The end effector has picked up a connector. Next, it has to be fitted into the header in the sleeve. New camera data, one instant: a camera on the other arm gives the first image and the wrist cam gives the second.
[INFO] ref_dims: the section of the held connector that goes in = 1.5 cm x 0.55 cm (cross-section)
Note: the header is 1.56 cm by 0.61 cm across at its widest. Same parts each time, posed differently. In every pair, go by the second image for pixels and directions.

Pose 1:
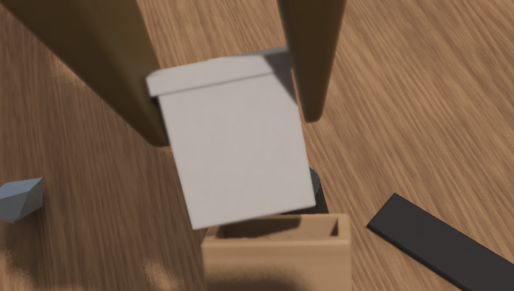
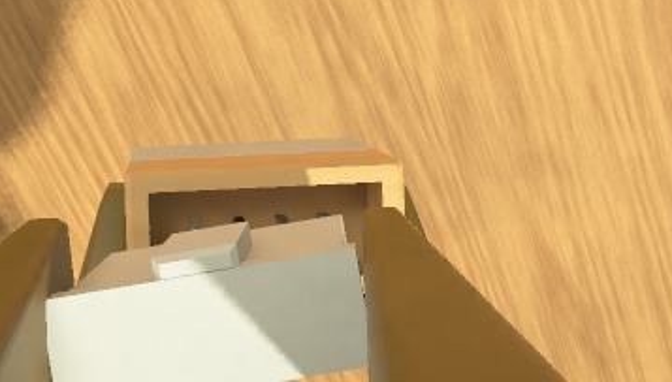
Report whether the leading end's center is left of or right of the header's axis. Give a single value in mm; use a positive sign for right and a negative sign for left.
-2.4
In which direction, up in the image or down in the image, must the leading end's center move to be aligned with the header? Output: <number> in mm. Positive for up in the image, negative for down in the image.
2.2
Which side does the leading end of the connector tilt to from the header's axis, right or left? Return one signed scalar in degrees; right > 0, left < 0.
7.4
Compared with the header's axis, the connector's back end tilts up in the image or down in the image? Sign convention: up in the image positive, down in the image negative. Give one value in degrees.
0.0
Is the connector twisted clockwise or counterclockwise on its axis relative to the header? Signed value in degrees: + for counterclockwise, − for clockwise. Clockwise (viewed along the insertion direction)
7.6
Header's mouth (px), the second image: (267, 233)
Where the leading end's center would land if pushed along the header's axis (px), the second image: (231, 268)
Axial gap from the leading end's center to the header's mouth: 3.3 mm

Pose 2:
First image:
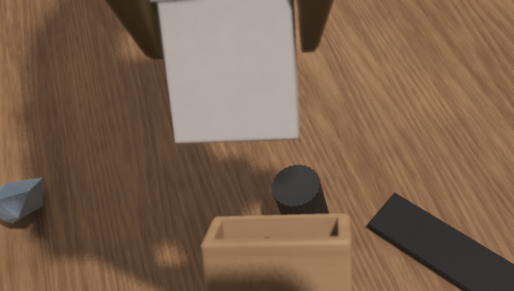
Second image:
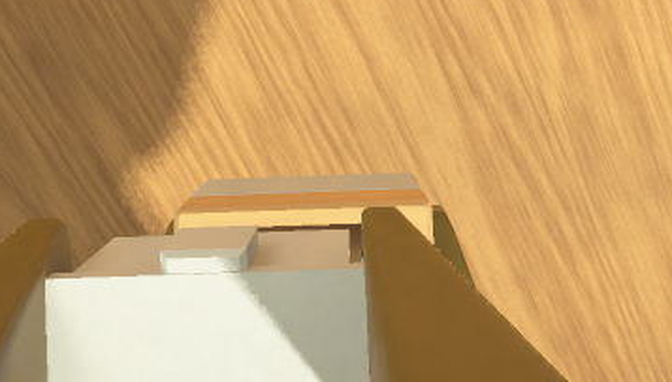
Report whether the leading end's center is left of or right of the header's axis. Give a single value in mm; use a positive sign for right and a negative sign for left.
-4.2
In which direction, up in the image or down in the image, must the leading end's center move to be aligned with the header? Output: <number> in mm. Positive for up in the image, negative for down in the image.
-1.3
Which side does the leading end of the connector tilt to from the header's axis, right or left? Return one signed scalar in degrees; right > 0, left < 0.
0.0
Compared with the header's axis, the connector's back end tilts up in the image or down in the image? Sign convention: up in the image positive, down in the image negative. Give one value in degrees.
0.0
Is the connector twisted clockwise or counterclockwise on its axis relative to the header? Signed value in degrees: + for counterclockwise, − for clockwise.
0.2
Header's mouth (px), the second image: (304, 268)
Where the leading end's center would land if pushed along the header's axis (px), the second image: (245, 250)
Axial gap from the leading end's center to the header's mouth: 12.0 mm

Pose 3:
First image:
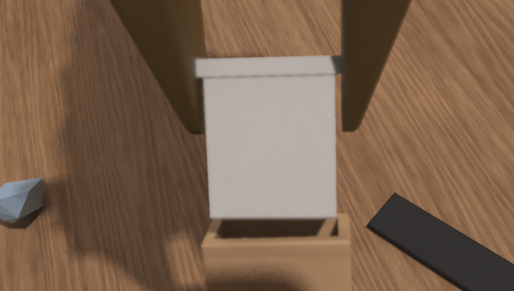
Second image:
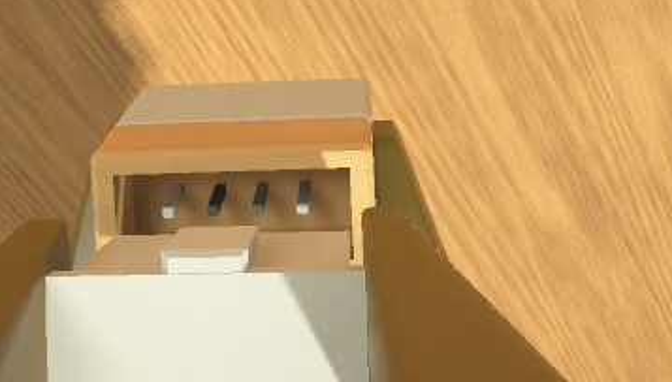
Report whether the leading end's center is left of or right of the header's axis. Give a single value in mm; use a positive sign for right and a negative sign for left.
1.1
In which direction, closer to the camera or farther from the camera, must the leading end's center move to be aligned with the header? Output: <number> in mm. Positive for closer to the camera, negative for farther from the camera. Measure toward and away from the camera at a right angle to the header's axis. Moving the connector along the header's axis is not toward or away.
2.8
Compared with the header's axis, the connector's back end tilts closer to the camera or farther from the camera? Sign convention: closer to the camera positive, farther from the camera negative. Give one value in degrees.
9.4
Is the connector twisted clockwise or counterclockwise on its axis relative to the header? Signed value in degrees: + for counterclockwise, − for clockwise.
-0.7
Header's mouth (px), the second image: (232, 217)
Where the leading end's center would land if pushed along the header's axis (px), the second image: (237, 261)
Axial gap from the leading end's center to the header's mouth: 3.1 mm

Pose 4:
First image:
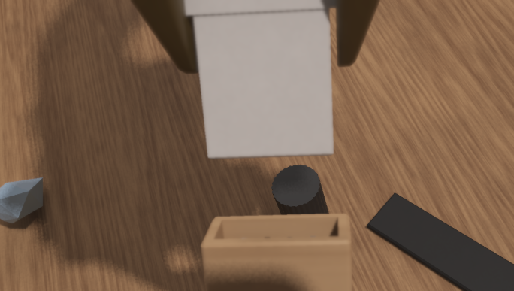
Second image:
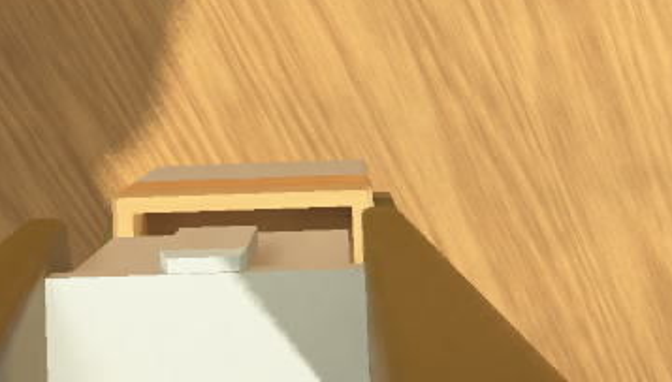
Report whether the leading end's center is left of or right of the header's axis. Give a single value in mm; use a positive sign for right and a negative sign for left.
0.0
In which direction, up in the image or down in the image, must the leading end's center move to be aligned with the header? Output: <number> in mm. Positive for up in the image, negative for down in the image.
0.0
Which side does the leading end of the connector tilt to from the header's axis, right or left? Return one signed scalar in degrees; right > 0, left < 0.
-0.1
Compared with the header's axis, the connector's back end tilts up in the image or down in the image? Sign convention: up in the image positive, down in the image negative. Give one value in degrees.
0.1
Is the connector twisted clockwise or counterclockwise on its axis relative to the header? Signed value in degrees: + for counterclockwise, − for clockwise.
0.0
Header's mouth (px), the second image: (243, 253)
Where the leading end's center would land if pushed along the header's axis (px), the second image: (243, 253)
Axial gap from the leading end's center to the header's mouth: 10.3 mm

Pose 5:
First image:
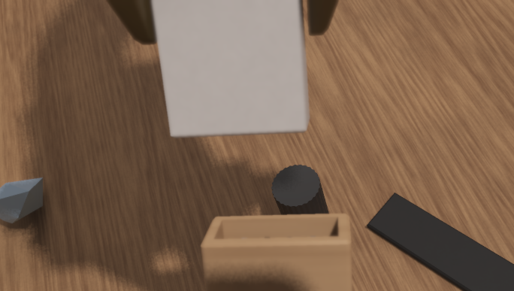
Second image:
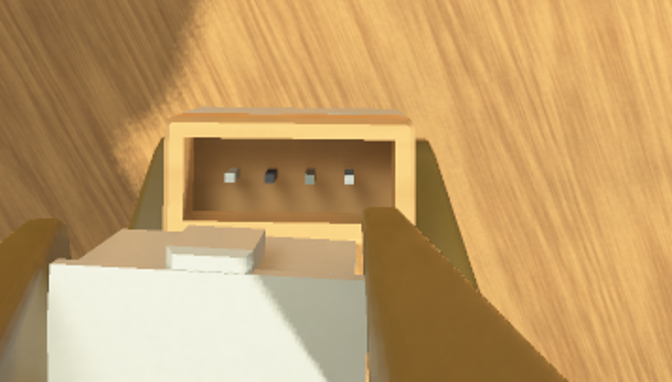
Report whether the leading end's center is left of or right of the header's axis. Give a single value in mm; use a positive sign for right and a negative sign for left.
-2.8
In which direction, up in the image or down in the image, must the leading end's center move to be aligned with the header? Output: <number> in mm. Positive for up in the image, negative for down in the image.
5.0
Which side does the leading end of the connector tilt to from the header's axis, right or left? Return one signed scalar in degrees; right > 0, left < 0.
0.8
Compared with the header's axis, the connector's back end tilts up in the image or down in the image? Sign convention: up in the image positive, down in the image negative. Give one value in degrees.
0.0
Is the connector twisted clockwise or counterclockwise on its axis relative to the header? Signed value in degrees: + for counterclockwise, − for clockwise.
-1.8
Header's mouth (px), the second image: (288, 180)
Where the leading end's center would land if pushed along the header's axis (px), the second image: (251, 248)
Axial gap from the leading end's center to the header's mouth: 14.5 mm
